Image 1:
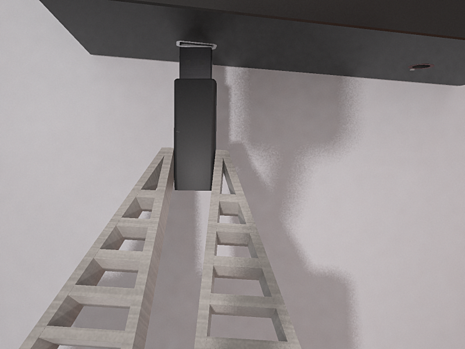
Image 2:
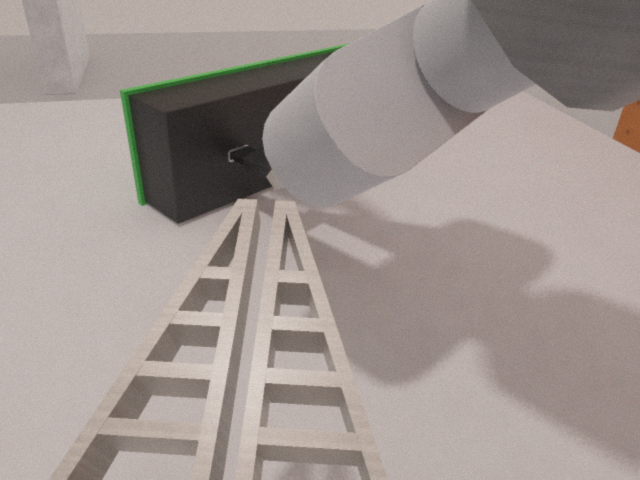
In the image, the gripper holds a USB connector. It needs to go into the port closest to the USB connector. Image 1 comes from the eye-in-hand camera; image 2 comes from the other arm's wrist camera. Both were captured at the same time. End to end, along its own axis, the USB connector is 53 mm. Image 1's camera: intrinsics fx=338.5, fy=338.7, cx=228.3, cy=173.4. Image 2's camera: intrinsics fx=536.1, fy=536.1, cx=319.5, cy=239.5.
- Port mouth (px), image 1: [196, 45]
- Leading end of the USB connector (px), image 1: [196, 48]
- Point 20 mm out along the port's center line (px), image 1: [194, 98]
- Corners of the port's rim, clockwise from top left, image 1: [179, 41], [214, 44], [212, 48], [179, 45]
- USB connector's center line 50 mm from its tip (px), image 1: [195, 180]
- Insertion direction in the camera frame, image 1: [0.05, -0.99, -0.09]
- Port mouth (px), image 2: [238, 153]
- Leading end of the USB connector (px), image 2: [239, 153]
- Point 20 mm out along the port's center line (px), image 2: [260, 164]
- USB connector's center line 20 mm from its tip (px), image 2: [262, 161]
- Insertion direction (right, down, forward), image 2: [-0.71, -0.40, 0.58]
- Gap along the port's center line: 1.5 mm
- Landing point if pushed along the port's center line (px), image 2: [238, 152]
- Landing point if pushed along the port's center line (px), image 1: [196, 44]
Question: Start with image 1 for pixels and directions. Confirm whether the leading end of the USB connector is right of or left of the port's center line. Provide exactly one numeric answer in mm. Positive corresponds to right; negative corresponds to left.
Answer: -0.1
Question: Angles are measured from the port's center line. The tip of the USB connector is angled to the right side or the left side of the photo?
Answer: It is angled to the left side.
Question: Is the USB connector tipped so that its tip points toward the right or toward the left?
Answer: Its tip points toward the left.
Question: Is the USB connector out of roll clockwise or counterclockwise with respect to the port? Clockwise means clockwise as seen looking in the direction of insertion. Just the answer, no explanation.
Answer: Counterclockwise
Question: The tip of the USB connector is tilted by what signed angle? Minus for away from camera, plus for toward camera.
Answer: -3°
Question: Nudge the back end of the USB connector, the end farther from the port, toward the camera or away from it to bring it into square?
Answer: Away from it
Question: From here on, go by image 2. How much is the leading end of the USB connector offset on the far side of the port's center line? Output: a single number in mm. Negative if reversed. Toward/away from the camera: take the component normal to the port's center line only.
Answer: -0.5
